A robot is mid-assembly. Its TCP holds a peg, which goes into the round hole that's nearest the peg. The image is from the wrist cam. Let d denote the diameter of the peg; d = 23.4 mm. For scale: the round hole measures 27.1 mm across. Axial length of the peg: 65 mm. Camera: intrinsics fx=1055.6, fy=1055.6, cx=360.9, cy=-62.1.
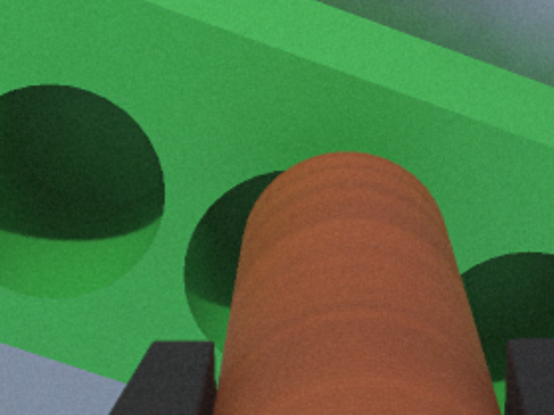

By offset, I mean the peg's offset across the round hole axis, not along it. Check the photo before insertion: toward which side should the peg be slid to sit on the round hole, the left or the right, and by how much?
The left, 6 mm
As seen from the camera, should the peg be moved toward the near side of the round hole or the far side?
far
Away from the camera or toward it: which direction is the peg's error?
Toward the camera.
